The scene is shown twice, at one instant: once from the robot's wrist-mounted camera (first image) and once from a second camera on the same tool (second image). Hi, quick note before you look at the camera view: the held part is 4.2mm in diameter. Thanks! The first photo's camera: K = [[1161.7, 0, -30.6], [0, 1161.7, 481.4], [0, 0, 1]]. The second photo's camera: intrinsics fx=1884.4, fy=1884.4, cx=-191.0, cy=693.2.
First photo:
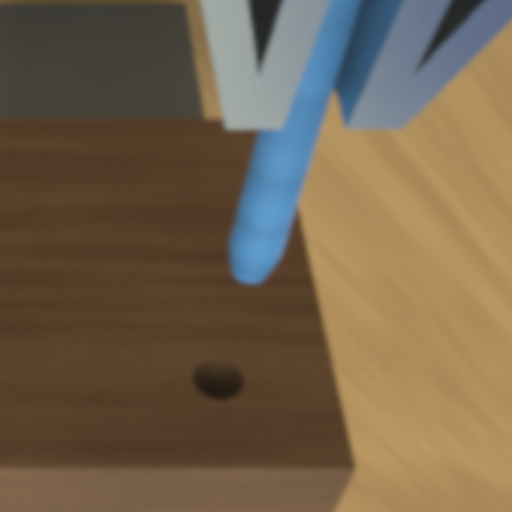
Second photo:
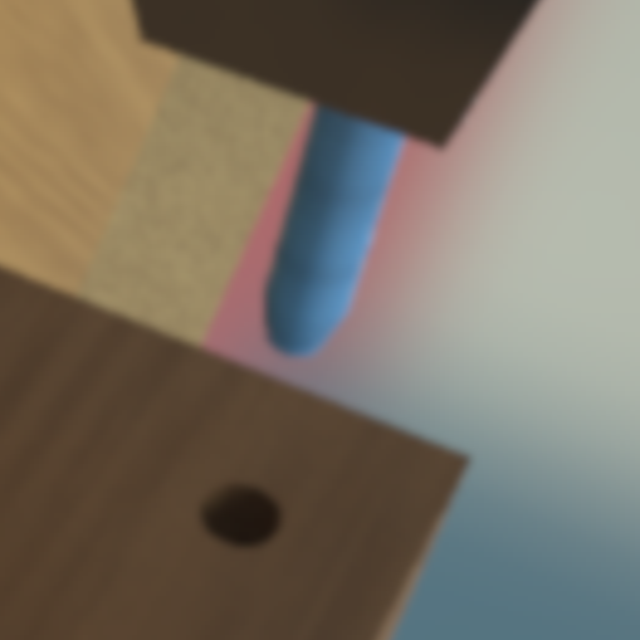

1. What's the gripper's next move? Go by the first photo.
It's lined up and straight, so push it straight in.
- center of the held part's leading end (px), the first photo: (249, 270)
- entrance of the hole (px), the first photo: (218, 379)
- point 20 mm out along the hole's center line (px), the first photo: (264, 217)
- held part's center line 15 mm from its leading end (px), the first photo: (292, 119)
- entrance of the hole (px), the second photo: (240, 514)
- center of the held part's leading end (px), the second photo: (294, 336)
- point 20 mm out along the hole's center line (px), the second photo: (320, 249)
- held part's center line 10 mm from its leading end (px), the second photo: (341, 180)
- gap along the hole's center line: 14.2 mm
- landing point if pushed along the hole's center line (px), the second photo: (240, 514)
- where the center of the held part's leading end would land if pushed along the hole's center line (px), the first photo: (218, 379)
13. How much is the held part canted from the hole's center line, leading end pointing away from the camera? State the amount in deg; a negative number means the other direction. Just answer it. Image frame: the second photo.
0
